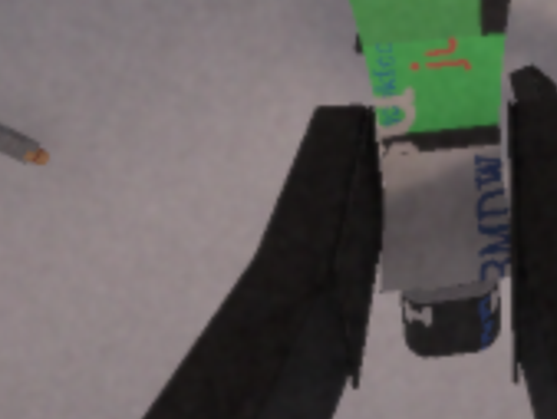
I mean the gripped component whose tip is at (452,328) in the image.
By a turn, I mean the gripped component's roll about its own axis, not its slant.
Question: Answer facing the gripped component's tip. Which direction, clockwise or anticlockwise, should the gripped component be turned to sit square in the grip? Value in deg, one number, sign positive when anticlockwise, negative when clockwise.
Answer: 6
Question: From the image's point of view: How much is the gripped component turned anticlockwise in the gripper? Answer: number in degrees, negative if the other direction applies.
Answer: 6
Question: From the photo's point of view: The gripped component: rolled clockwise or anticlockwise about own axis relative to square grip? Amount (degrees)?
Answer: Anticlockwise, 6°
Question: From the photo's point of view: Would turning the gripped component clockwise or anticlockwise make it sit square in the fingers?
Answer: Clockwise
